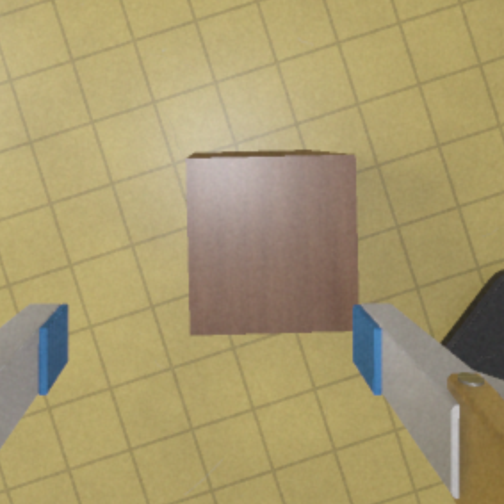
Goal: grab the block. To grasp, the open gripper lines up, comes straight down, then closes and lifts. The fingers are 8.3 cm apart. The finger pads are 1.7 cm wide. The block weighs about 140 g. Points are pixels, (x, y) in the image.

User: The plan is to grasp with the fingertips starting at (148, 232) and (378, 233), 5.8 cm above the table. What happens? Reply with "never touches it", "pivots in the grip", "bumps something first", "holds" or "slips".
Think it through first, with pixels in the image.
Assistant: Way in: clear.
The fingers overlap it by 2.1 cm from their tips.
Width at the pads: 5.3 cm
Once gripped, the pads press on it head-on.
Weight: about 140 g
Center of mass: (260, 224), 0.1 cm horizontally from the middle of where it's gripped
The pads can hold that.
Answer: holds
